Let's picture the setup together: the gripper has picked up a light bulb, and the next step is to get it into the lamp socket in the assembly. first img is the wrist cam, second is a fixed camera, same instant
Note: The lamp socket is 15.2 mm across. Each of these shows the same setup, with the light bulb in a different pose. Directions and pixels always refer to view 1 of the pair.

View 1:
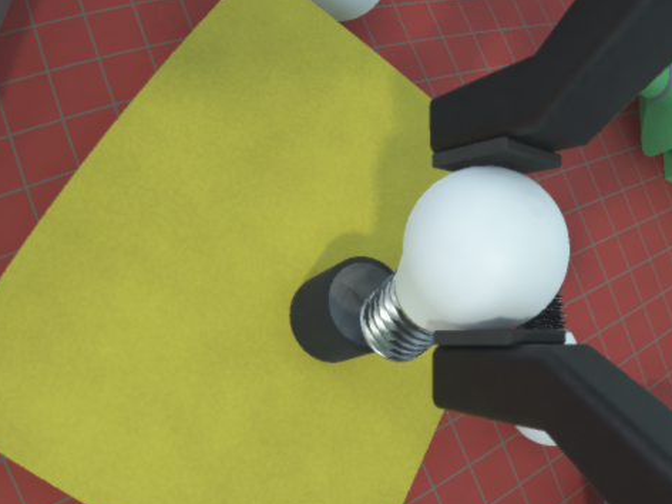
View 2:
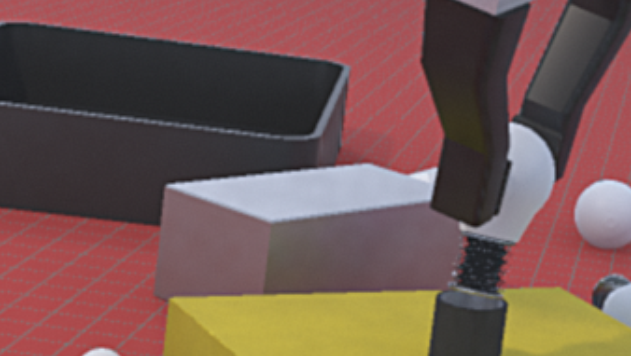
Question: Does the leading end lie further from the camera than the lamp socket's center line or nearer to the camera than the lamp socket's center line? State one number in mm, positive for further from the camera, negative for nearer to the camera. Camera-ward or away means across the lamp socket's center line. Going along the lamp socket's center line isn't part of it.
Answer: +1.4
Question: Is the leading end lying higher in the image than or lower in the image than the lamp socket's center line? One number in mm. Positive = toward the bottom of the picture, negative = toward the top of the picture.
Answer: +5.6
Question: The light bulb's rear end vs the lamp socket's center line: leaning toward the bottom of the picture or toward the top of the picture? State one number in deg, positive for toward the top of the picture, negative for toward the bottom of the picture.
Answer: +13.2

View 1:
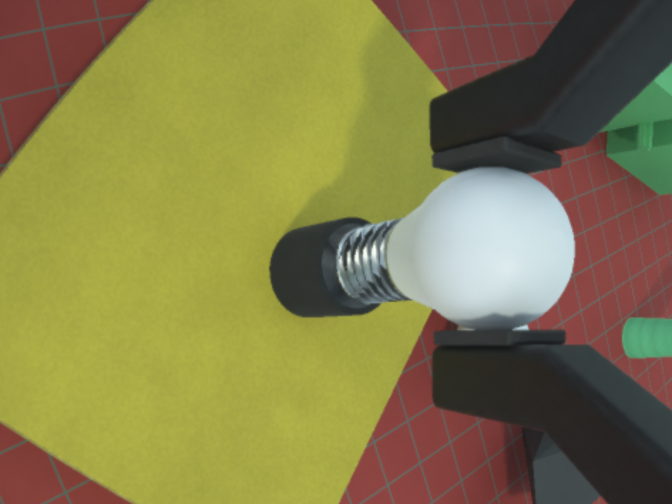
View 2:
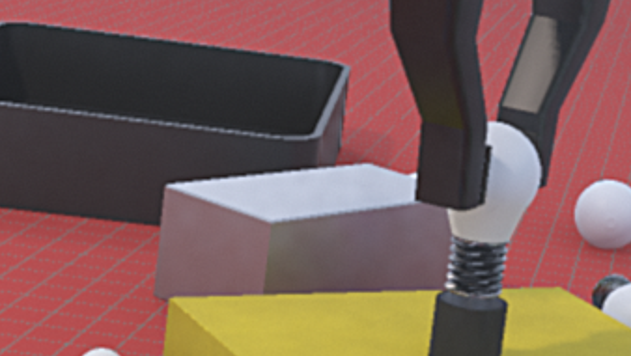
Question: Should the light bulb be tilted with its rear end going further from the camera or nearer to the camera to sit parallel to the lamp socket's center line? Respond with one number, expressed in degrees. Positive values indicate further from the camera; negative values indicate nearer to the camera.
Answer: 0.0
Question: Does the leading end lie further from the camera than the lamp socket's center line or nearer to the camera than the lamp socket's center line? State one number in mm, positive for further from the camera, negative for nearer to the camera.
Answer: 0.0
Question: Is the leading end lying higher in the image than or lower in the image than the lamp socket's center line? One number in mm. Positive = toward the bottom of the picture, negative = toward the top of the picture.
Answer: 0.0
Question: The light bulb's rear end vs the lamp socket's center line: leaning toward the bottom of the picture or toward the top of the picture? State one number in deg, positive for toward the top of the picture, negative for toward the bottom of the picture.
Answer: 0.0

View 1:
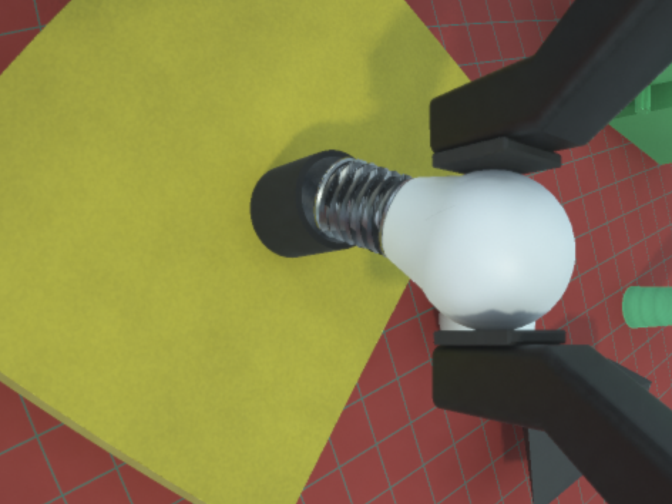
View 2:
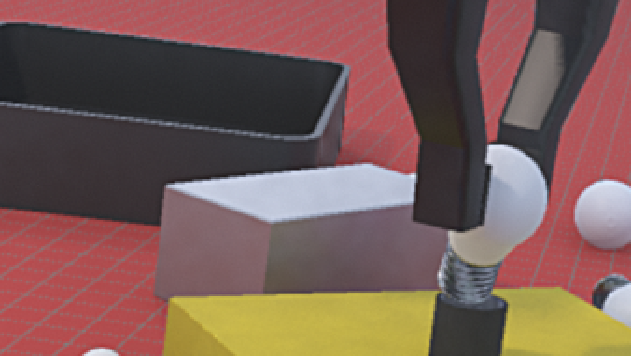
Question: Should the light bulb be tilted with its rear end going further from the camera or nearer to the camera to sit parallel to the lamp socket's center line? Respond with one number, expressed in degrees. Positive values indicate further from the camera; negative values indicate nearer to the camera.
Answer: -13.5
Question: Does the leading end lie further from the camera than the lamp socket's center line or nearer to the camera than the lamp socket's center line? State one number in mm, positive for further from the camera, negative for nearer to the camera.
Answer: -2.4
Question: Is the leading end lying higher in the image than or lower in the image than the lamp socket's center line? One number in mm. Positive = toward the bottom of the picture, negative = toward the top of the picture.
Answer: -0.6
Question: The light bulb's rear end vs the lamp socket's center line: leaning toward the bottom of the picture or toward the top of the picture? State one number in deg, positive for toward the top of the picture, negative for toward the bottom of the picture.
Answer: -27.4

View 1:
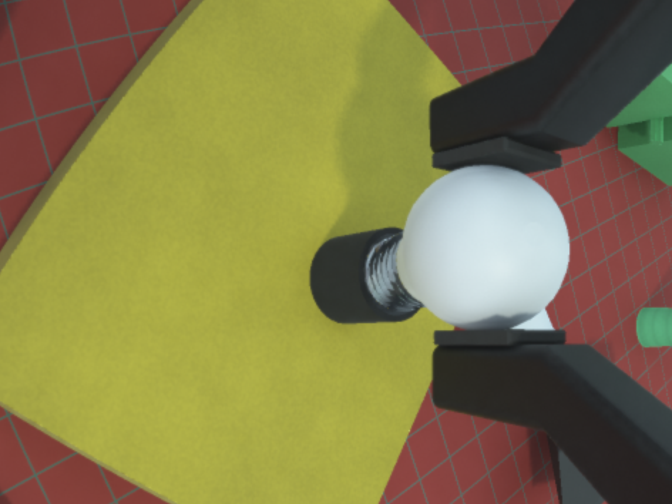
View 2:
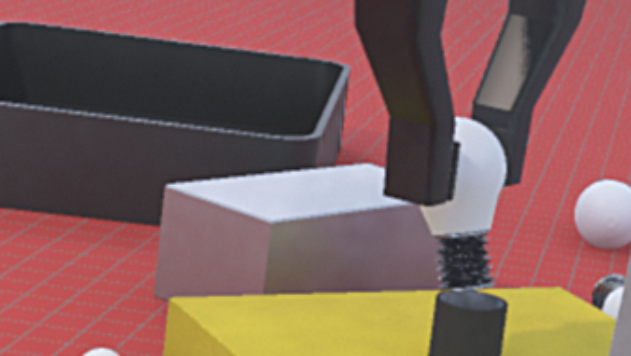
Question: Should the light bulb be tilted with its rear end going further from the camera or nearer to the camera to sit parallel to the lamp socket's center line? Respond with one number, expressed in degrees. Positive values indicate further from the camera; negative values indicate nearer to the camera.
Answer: +16.0
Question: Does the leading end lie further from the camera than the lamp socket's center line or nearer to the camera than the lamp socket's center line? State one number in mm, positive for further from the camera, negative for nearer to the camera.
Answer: -1.6
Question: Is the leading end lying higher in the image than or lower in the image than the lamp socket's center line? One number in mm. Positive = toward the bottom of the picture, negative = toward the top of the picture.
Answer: 0.0
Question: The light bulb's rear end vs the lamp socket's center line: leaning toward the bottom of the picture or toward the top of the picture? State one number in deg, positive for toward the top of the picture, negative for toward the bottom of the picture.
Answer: +4.8

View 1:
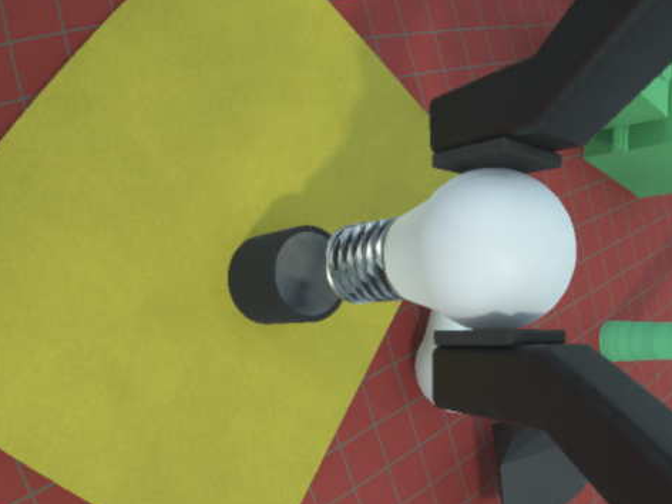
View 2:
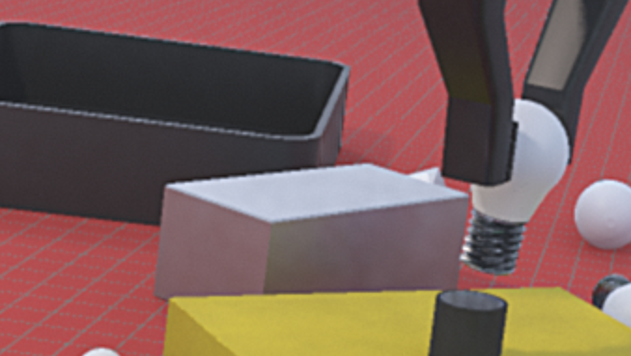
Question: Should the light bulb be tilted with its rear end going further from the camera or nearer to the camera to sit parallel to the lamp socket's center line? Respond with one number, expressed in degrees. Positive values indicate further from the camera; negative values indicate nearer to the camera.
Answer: -7.3
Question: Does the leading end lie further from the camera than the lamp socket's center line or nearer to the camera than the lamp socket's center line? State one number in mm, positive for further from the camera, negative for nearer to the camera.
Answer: +2.3
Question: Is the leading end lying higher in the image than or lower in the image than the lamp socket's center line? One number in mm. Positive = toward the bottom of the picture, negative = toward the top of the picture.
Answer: -0.7
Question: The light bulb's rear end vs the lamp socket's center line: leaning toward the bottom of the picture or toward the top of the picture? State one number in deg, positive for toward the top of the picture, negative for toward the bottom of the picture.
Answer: -1.0

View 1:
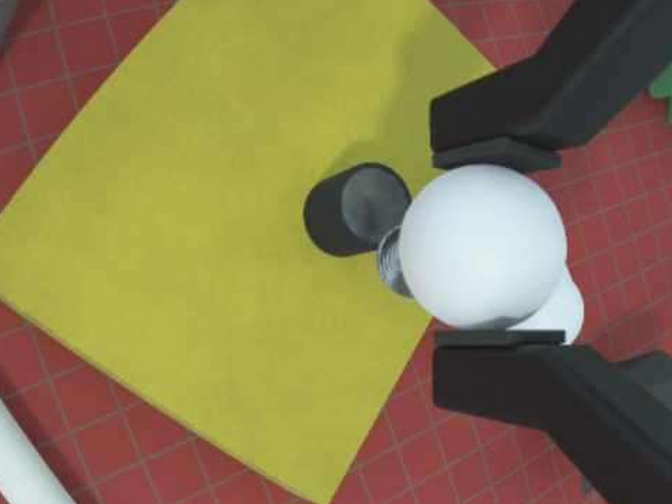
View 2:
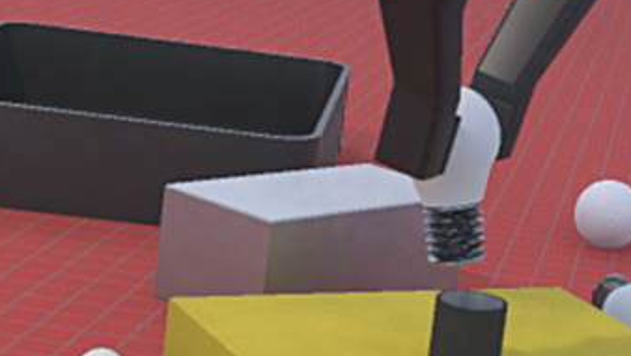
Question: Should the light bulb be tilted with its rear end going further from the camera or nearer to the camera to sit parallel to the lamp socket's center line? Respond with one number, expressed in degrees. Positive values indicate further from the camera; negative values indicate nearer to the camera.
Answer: +12.2
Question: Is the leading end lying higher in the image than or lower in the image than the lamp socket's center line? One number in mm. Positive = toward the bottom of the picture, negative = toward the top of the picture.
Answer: +11.8
